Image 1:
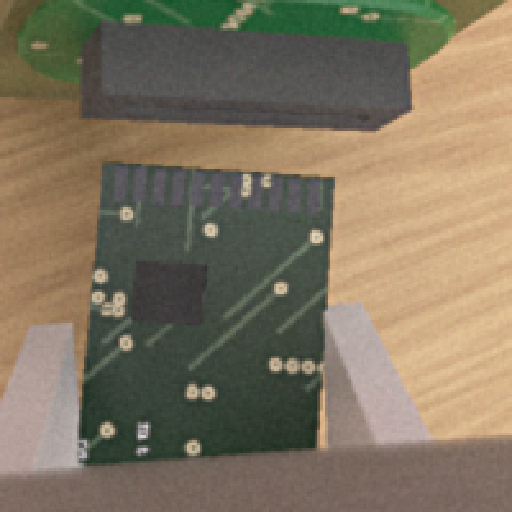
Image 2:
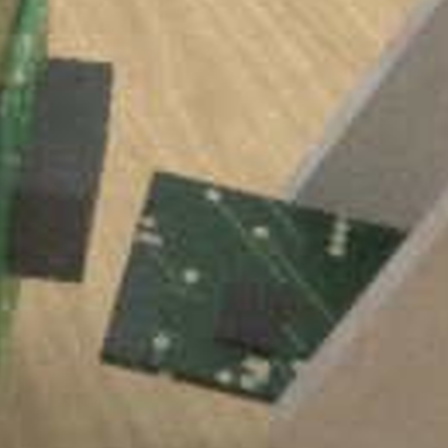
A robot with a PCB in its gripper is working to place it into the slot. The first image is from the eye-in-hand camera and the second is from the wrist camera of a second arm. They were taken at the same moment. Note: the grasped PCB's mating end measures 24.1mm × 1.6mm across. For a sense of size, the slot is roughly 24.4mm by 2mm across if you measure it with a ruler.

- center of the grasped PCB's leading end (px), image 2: [126, 262]
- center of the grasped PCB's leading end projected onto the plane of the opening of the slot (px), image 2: [91, 258]
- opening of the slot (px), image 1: [249, 114]
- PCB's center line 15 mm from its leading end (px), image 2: [278, 300]
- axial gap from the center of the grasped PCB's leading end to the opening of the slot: 3.4 mm
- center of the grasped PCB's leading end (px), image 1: [219, 170]
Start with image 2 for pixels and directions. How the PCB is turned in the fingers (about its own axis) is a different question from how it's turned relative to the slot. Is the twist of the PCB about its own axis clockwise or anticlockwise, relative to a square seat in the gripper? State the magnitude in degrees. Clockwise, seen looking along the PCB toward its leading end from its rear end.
anticlockwise, 5°
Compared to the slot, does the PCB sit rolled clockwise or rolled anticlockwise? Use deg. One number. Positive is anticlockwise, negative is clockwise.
23
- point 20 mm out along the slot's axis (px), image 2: [309, 190]
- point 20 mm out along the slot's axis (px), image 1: [258, 319]
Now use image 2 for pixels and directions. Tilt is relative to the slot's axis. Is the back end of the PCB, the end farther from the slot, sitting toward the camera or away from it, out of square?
Toward the camera
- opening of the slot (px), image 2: [99, 168]
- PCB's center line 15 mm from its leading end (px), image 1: [208, 315]
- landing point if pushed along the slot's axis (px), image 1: [218, 138]
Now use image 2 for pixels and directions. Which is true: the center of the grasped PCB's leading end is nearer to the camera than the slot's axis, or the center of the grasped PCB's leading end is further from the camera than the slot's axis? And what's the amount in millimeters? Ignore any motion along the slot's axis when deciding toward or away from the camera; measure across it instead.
further, 4.2 mm
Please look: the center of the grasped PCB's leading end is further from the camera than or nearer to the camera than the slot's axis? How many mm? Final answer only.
further, 4.2 mm
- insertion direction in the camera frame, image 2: [-0.99, -0.10, 0.02]
